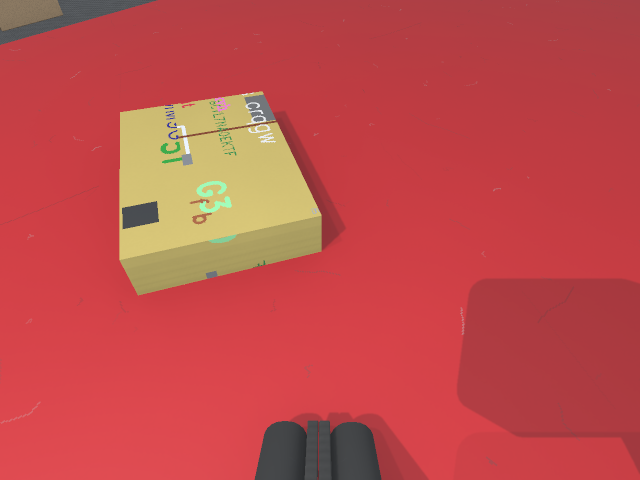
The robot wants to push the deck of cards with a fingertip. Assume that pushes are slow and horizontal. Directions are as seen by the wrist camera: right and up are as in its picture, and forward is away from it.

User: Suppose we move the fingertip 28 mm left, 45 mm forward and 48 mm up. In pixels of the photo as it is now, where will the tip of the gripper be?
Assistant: (235, 231)

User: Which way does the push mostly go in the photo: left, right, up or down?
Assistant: up

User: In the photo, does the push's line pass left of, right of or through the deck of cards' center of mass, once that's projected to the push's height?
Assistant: Through it

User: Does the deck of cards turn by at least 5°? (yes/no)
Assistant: no
